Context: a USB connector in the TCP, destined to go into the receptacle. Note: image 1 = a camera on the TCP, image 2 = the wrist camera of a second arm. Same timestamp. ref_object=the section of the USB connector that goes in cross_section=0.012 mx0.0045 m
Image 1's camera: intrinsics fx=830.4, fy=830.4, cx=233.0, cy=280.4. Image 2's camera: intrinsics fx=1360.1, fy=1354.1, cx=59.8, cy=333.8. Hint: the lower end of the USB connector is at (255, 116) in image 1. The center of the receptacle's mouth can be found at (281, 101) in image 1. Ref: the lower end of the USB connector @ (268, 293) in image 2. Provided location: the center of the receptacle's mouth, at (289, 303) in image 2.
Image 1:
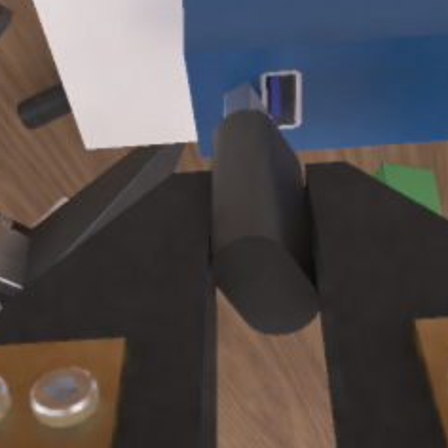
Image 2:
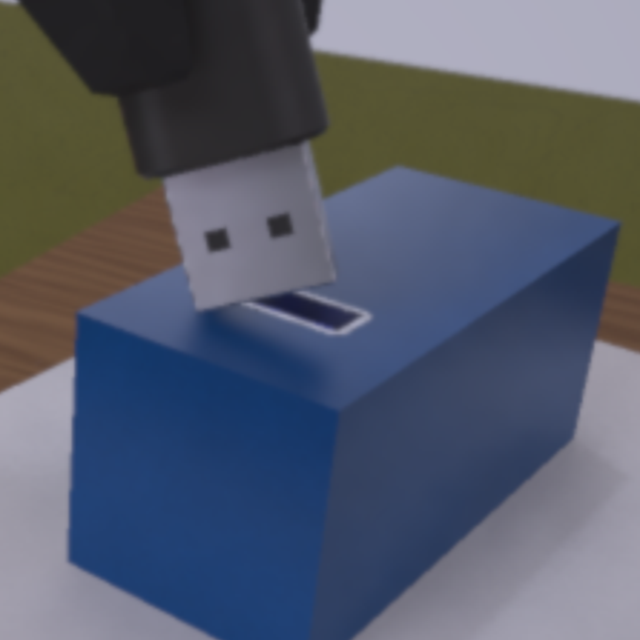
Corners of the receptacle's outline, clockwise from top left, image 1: (265, 75), (296, 73), (296, 124), (267, 126)
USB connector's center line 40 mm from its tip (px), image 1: (265, 270)
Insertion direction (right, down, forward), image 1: [-0.04, -0.88, 0.48]
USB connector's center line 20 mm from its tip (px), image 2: (210, 61)
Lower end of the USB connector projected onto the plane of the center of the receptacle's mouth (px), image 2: (265, 319)
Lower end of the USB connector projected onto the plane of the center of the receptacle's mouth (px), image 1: (254, 104)

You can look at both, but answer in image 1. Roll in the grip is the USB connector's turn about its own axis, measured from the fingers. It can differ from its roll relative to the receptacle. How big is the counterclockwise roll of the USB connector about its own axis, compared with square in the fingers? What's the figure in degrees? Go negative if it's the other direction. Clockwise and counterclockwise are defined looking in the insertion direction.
27

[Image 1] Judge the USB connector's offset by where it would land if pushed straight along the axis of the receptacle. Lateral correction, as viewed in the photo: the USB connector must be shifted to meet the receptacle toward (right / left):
Right

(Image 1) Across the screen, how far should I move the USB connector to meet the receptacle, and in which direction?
4 mm to the right

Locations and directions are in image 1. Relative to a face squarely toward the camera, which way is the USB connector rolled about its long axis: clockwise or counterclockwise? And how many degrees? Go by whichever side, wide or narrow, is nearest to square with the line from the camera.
Counterclockwise, 27°

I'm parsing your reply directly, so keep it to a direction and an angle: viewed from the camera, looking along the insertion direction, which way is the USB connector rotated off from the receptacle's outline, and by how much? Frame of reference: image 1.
counterclockwise 27°

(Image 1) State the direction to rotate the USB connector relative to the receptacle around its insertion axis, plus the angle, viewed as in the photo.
clockwise, 27°

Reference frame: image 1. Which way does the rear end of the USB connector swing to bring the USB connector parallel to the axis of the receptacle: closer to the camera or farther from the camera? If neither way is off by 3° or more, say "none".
Farther

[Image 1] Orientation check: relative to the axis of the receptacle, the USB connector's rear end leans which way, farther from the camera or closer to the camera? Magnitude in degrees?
Closer, 22°
